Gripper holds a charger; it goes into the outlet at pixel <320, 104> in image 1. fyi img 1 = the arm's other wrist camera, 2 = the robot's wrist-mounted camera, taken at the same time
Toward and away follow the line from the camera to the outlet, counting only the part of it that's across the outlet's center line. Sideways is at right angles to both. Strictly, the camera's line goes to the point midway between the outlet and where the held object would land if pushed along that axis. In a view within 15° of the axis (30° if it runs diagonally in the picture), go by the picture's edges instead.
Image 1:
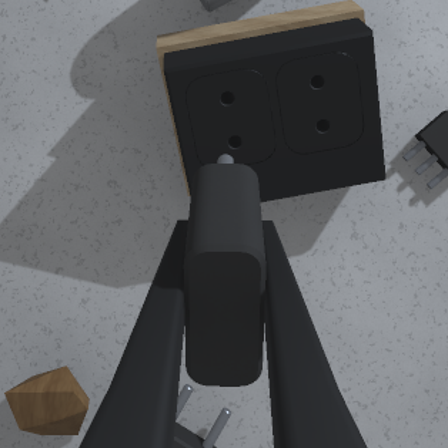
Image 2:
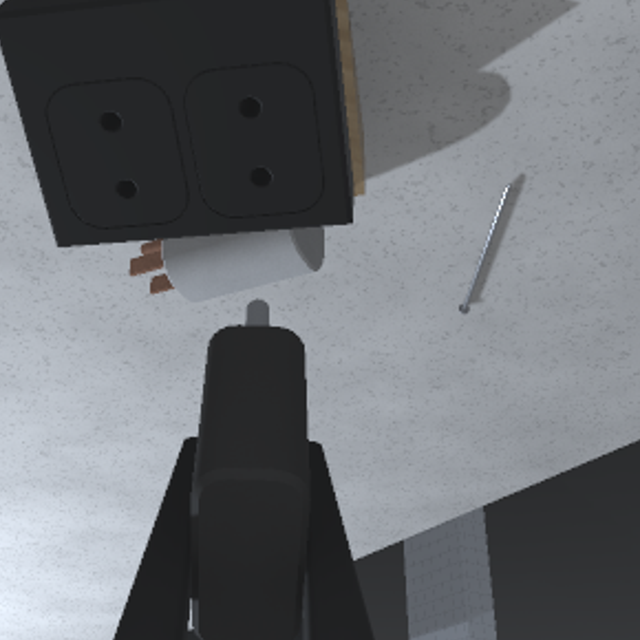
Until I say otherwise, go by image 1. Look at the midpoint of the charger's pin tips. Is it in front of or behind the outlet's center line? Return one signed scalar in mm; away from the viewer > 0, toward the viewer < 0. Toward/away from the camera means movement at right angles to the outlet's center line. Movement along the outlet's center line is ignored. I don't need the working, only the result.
-18.1
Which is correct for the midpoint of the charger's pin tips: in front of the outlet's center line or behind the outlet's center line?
in front
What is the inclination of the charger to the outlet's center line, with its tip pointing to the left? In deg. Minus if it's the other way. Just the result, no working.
-4
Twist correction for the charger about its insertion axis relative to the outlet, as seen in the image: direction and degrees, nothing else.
counterclockwise 10°
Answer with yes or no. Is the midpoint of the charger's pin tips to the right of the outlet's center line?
no
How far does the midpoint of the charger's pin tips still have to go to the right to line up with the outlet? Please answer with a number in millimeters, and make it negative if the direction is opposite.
39.3
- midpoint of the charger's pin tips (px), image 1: [225, 190]
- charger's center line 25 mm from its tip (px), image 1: [225, 239]
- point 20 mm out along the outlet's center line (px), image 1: [331, 123]
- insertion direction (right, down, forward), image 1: [-0.06, -0.36, 0.93]
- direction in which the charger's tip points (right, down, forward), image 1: [0.02, -0.37, 0.93]
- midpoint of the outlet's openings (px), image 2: [118, 156]
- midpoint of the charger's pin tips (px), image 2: [256, 349]
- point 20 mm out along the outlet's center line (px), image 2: [100, 191]
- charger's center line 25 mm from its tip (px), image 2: [253, 433]
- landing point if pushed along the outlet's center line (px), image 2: [284, 179]
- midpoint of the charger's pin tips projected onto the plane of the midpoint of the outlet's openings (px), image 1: [211, 99]
